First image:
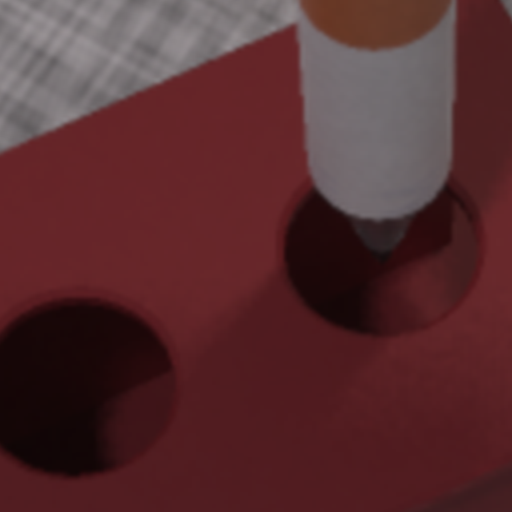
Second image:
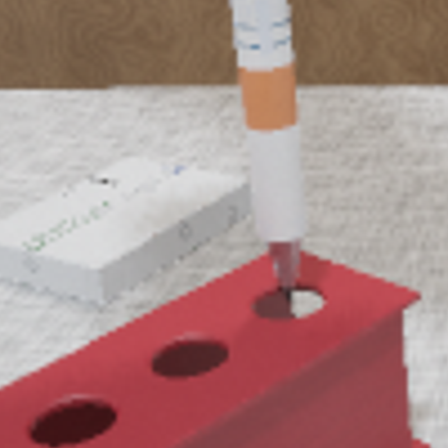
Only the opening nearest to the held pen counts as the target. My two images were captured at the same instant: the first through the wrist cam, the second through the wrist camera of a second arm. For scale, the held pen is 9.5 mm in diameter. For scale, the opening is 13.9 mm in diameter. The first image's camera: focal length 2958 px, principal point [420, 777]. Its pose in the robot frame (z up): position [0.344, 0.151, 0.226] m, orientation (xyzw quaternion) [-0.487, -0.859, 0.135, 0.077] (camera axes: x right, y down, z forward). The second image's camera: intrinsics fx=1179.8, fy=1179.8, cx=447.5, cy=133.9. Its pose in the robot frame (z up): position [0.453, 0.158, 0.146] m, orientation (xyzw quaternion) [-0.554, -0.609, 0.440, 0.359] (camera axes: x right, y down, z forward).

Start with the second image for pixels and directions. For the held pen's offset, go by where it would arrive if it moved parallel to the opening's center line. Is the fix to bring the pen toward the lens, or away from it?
Away from the lens, 1.1 mm.

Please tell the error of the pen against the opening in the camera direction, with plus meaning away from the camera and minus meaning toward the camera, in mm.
-1.1 mm

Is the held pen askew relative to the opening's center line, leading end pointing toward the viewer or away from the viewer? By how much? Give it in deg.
Away, 2°

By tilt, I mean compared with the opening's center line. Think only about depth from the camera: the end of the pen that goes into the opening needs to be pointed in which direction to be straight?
Toward the camera

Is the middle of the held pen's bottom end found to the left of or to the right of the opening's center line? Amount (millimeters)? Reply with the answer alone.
Right, 0.4 mm
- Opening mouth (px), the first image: [380, 243]
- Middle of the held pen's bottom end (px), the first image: [382, 257]
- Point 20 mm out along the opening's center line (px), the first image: [376, 97]
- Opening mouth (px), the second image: [287, 300]
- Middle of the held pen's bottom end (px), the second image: [289, 301]
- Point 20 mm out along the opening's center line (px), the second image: [277, 205]
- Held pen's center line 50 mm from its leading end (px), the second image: [264, 53]
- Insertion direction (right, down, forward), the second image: [0.05, 0.93, 0.35]
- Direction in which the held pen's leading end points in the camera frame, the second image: [0.04, 0.92, 0.38]
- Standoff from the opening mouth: 0.2 mm
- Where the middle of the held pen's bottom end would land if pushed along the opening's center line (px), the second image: [290, 302]
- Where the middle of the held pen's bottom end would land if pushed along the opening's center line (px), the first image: [382, 258]
